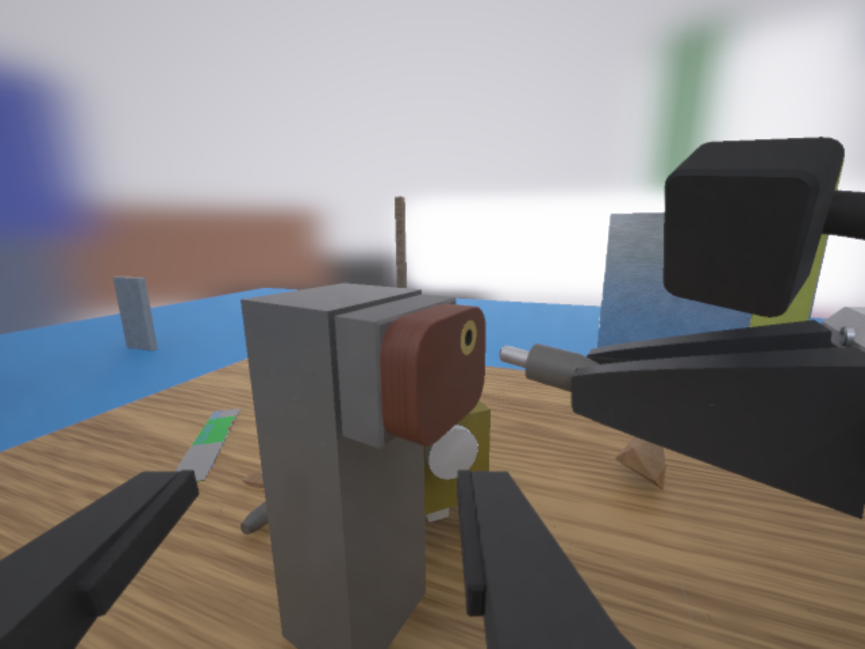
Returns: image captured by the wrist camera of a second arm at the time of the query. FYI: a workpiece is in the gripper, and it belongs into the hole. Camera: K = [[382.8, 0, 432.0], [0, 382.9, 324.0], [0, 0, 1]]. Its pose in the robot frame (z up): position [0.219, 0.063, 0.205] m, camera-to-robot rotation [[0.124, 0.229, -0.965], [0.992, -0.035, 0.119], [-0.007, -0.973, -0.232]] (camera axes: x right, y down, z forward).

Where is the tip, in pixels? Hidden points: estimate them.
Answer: [502, 352]

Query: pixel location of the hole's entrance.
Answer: [468, 337]

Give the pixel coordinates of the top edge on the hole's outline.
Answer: [470, 329]

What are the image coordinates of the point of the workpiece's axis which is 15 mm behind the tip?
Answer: [545, 364]

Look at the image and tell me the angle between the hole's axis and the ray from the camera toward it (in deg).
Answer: 65

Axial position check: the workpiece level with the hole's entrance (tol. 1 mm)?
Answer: No

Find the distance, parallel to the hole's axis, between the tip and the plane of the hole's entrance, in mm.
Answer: 12.1 mm

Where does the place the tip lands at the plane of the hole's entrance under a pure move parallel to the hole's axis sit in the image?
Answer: [469, 347]

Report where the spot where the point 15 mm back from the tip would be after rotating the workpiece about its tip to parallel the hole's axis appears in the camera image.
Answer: [547, 360]

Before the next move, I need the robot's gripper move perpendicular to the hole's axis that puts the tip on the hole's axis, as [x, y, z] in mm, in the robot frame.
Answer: [0.4, -0.3, 3.7]

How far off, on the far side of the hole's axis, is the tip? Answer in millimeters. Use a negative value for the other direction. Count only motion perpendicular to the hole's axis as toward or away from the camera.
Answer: 1.6

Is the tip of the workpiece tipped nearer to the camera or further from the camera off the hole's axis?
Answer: Further

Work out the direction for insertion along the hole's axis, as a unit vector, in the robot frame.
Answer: [-0.62, -0.78, 0.00]

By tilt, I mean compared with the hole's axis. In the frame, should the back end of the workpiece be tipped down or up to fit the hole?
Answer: up

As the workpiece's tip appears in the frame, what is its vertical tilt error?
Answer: Tip tilted up

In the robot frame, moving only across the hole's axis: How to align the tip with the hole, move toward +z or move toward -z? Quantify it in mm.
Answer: 3.7 mm +z
